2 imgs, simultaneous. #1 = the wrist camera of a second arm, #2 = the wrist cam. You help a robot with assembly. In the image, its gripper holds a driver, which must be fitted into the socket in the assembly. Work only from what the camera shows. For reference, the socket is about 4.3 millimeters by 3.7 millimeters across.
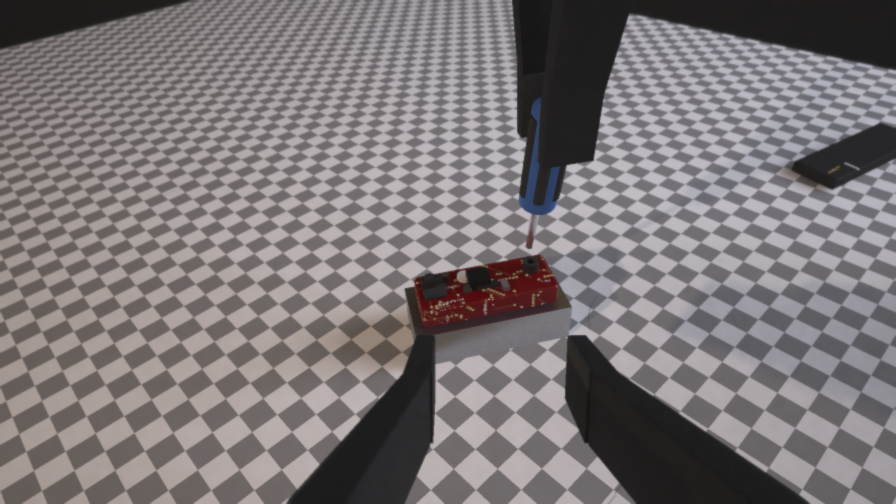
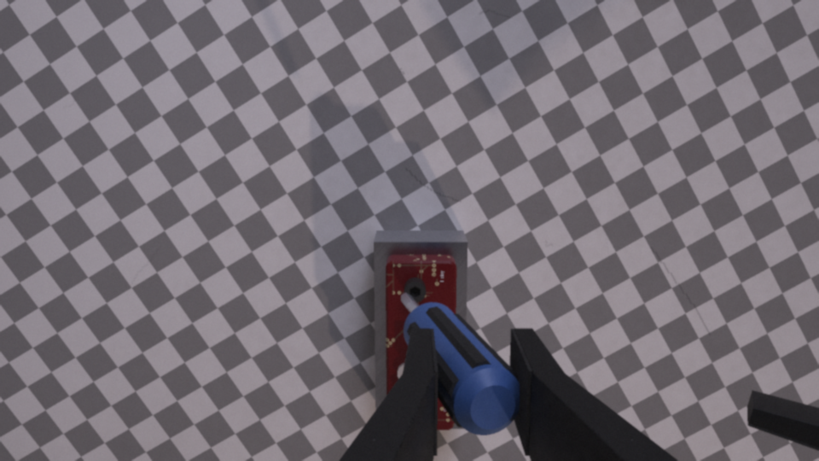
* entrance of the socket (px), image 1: [530, 260]
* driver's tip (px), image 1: [529, 246]
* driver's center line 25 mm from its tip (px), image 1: [535, 213]
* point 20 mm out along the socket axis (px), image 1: [532, 228]
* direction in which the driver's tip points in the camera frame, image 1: [0.00, 0.61, 0.79]
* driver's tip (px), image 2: [405, 297]
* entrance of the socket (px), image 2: [415, 292]
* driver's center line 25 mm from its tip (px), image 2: [423, 320]
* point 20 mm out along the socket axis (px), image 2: [415, 309]
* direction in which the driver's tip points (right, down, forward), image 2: [-0.24, -0.19, 0.95]
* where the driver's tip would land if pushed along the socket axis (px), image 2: [405, 292]
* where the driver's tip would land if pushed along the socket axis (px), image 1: [528, 256]
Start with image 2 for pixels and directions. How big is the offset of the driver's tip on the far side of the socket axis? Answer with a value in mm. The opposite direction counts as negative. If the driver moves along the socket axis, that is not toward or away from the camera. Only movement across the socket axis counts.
-0.1
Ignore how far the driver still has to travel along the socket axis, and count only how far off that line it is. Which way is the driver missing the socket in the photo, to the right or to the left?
It's missing it to the left.
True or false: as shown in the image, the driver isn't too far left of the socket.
False
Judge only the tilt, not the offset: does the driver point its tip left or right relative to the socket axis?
left
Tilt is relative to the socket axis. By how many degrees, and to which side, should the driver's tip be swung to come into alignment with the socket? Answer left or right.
14 degrees, right
